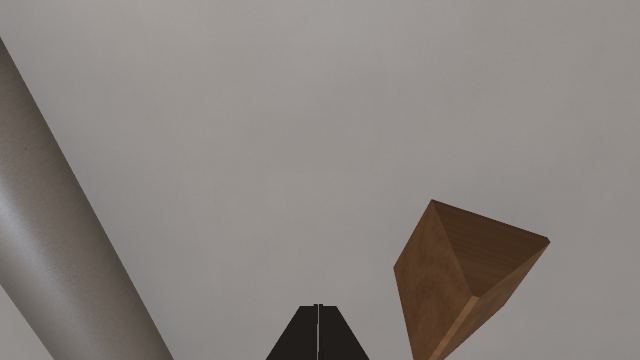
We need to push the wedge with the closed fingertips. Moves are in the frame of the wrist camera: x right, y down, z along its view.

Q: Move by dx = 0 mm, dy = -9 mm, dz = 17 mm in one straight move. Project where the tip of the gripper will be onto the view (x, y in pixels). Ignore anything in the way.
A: (318, 275)

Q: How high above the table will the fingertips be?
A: 20 mm

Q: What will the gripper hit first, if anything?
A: Nothing
